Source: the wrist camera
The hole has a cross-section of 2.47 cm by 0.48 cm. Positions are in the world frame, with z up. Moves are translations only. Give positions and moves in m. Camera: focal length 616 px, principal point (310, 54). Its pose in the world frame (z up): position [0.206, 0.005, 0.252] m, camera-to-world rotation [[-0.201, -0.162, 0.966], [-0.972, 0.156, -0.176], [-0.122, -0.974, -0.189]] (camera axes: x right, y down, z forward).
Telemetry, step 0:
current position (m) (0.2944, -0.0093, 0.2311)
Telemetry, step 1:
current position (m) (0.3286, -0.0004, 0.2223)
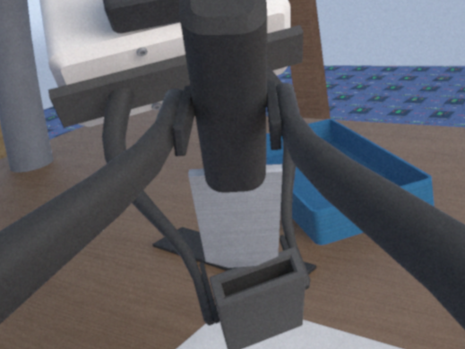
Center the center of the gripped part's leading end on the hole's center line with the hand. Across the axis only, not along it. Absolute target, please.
(0.3302, -0.0051, 0.2236)

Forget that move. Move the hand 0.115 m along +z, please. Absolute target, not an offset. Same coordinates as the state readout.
(0.3286, -0.0004, 0.3373)

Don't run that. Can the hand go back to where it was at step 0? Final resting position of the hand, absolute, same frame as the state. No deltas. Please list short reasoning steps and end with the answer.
Now at (0.3286, -0.0004, 0.2223)
Move by (-0.0342, -0.0089, 0.0088)
x: 0.3286 - 0.0342 = 0.2944
y: -0.0004 - 0.0089 = -0.0093
z: 0.2223 + 0.0088 = 0.2311
Final answer: (0.2944, -0.0093, 0.2311)
